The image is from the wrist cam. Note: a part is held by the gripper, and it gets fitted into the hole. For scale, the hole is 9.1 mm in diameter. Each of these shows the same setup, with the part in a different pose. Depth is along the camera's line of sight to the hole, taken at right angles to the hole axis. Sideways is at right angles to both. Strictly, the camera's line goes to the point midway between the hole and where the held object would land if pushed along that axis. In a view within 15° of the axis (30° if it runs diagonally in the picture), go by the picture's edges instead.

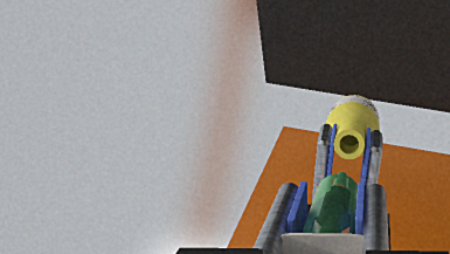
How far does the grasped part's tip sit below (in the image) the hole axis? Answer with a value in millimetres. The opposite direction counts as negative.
+1.0
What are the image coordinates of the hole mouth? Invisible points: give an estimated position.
(349,144)

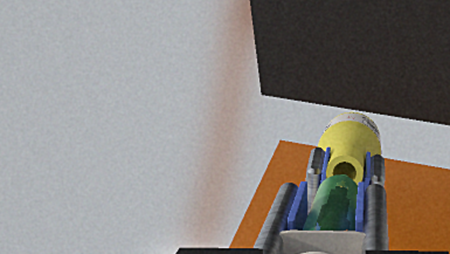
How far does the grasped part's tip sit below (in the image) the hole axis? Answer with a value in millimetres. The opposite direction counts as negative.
+0.6
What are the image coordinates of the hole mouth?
(344,173)

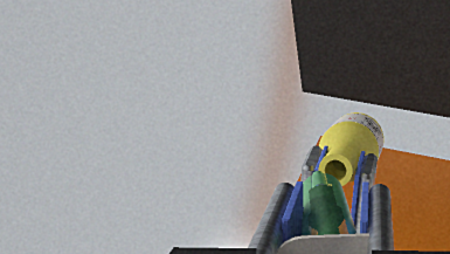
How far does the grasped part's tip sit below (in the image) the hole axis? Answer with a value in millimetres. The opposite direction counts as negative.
-4.0
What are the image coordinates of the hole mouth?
(335,170)

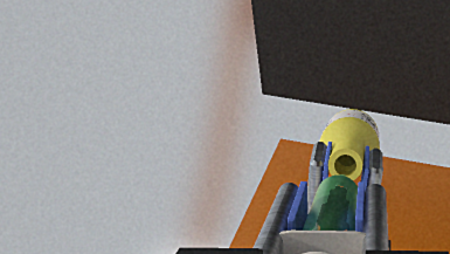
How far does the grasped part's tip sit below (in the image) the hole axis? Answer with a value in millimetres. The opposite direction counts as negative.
0.0
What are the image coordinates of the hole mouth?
(345,165)

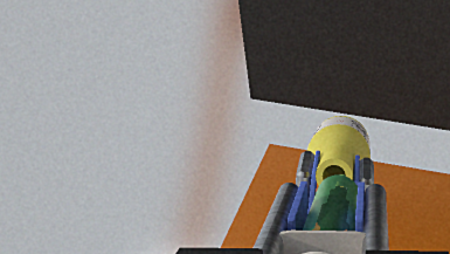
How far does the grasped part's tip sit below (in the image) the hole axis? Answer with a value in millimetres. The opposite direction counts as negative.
-1.1
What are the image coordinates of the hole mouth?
(334,176)

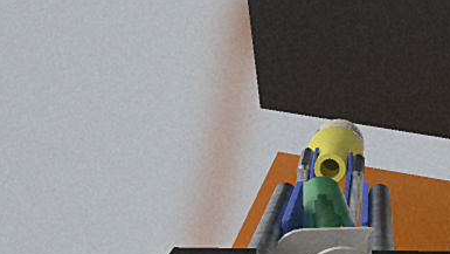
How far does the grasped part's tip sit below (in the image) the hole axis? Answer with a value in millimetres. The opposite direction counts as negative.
-4.7
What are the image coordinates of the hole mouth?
(329,168)

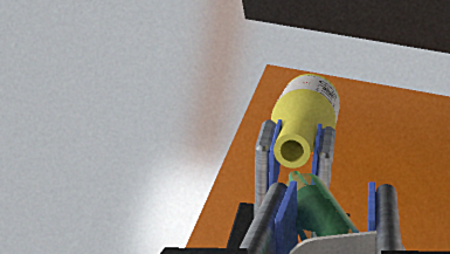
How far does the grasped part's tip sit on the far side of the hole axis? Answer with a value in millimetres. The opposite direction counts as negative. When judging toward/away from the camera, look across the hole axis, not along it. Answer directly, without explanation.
+2.8
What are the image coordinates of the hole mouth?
(291,151)

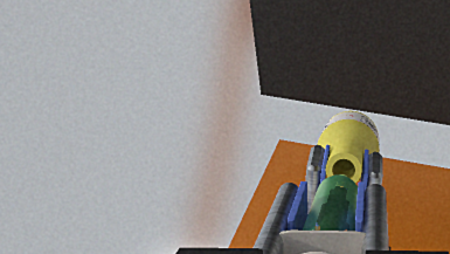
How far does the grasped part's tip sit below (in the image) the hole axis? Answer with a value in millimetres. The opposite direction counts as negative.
+0.4
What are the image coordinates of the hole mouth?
(343,170)
